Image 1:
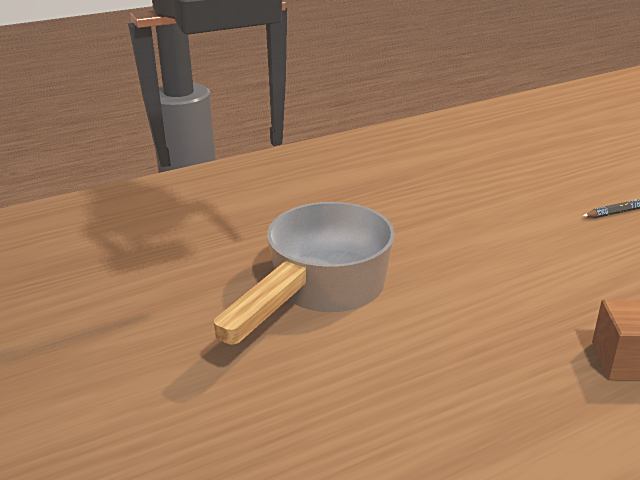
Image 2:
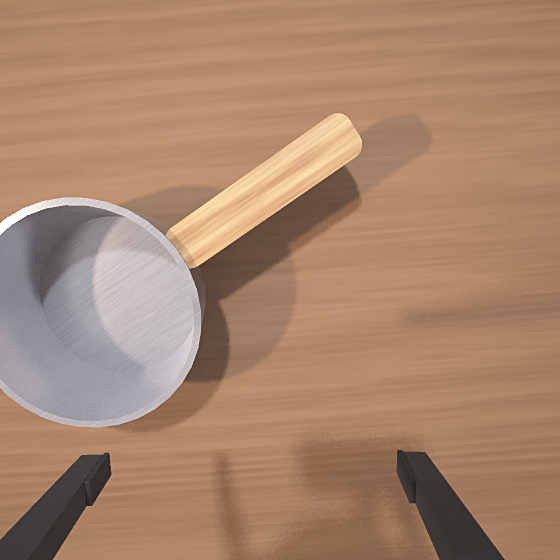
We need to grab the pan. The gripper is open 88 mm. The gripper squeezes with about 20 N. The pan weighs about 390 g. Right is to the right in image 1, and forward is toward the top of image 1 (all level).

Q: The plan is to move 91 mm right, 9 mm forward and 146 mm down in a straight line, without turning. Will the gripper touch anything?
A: Yes
